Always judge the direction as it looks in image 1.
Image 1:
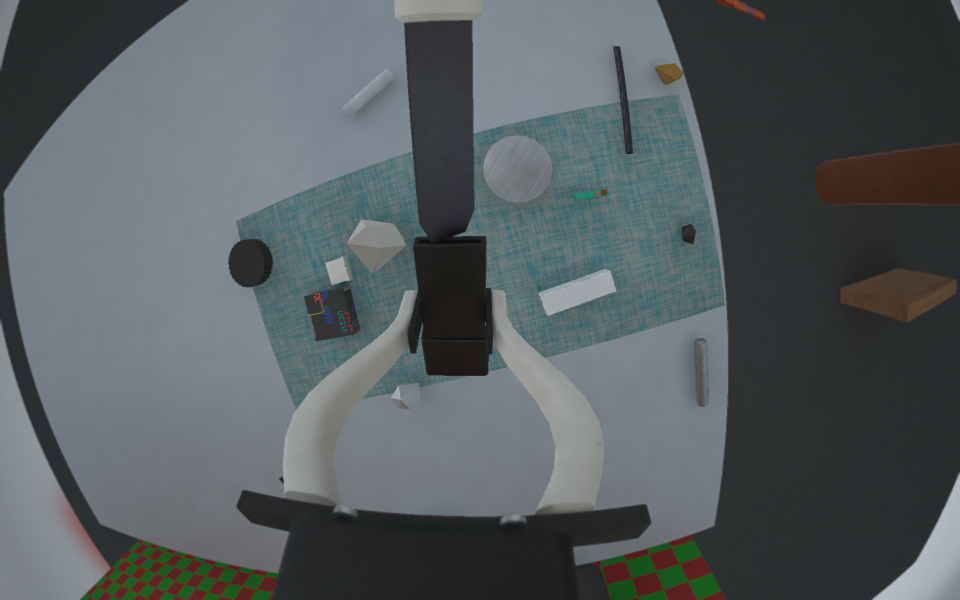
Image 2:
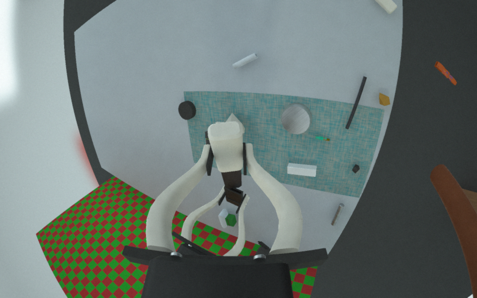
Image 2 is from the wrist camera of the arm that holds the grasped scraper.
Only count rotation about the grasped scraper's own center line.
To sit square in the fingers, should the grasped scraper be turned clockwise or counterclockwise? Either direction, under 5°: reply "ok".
Clockwise
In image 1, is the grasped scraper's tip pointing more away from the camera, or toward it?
Away
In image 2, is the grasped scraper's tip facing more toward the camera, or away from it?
Away
